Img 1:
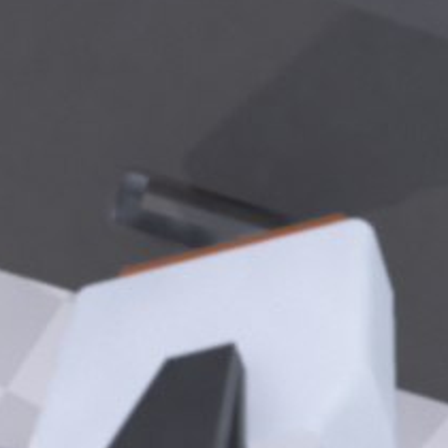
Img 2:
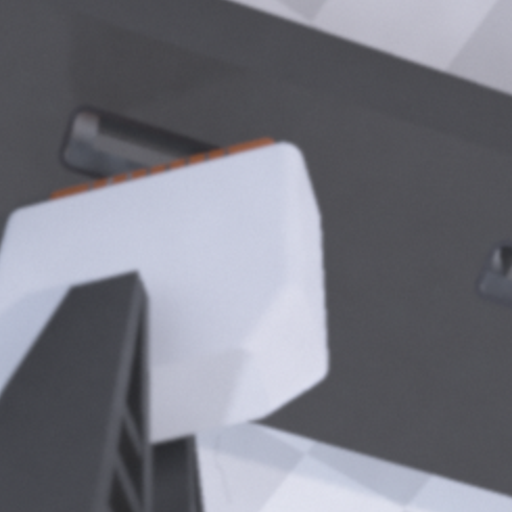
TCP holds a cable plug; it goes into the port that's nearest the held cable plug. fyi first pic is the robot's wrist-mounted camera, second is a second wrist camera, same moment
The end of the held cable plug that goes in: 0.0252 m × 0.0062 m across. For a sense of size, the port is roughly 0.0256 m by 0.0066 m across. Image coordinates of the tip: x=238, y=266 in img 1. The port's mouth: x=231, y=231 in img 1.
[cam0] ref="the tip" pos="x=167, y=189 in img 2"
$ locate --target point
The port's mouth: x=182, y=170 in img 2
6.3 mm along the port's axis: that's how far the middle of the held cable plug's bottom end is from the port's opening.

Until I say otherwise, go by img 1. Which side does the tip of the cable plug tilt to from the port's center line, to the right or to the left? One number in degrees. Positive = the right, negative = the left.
0
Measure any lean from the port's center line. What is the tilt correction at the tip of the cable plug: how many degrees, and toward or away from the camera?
4° toward the camera
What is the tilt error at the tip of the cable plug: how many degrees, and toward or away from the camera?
4° away from the camera
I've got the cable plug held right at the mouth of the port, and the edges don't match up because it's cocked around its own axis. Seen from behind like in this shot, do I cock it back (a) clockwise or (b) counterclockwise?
a
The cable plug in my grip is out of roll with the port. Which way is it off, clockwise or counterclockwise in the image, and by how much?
Counterclockwise, by 35°.
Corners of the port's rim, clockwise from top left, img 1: x=124, y=170, x=352, y=242, x=333, y=290, x=109, y=221
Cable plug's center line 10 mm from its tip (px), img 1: x=232, y=311
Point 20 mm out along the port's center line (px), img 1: x=213, y=332
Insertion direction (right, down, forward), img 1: [0.02, -0.61, 0.80]
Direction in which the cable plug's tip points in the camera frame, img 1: [0.00, -0.55, 0.83]
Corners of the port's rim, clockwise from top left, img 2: x=79, y=109, x=299, y=179, x=280, y=230, x=63, y=162
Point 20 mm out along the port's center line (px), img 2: x=176, y=247
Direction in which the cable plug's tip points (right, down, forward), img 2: [0.00, -0.55, 0.83]
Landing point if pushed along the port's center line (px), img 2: x=169, y=166
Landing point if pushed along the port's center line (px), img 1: x=243, y=236
